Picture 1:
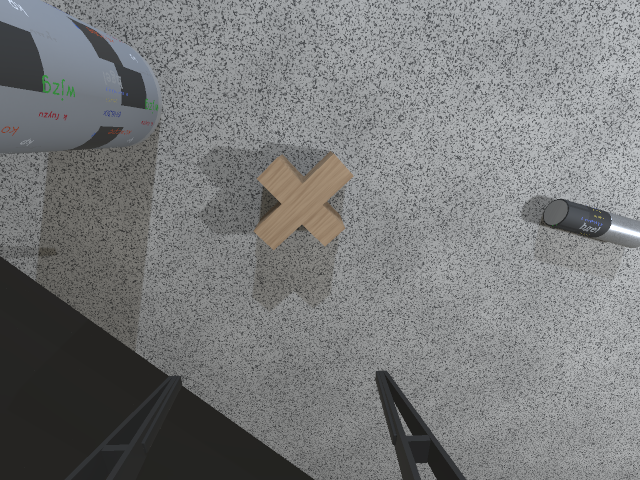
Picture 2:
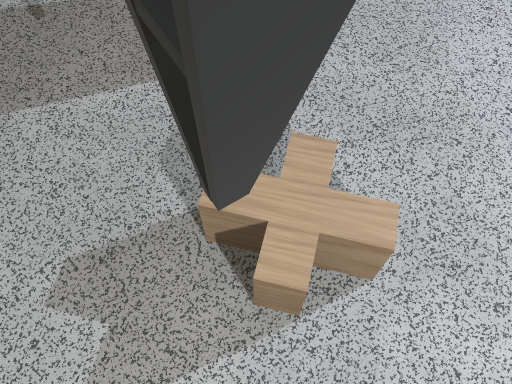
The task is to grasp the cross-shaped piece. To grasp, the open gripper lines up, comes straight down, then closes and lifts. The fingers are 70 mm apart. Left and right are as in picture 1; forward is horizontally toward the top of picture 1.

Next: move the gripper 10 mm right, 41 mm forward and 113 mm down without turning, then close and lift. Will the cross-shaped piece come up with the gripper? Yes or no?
Yes

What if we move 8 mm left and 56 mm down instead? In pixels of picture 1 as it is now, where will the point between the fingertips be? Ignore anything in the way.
(275, 298)

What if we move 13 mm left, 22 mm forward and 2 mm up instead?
(237, 330)

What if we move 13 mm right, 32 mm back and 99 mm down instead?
(313, 306)
